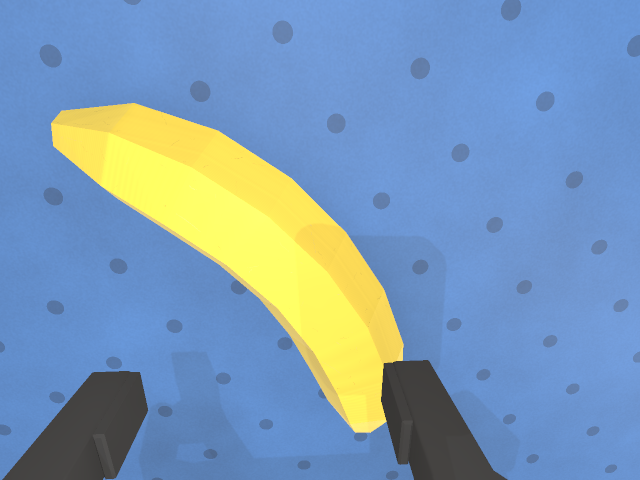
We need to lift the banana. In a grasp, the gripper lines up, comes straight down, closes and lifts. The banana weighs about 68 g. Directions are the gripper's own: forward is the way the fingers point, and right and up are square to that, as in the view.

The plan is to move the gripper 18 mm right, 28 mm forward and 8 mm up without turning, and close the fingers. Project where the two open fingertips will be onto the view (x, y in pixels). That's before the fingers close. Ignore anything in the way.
(232, 303) and (420, 297)

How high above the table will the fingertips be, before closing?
8 mm

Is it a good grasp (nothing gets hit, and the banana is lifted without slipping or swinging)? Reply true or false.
true

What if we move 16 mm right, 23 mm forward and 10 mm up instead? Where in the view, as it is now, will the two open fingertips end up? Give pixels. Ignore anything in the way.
(223, 306) and (419, 300)

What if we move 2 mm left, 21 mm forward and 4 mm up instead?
(163, 326) and (362, 320)

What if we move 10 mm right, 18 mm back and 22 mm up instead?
(144, 366) and (463, 355)

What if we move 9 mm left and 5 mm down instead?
(113, 408) and (347, 398)
